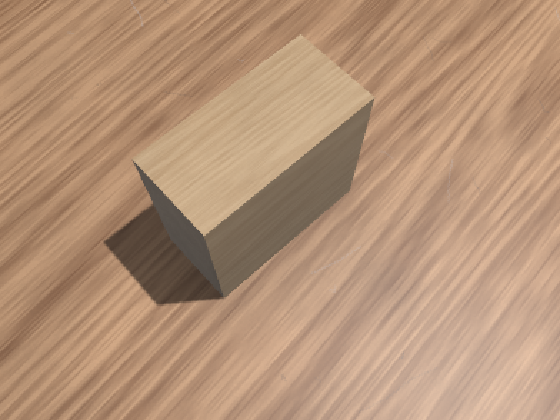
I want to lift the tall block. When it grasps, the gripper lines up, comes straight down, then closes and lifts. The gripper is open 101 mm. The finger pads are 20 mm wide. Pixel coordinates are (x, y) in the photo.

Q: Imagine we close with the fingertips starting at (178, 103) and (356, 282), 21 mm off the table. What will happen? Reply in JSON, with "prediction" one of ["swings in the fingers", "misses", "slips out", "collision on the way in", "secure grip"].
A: {"prediction": "secure grip"}
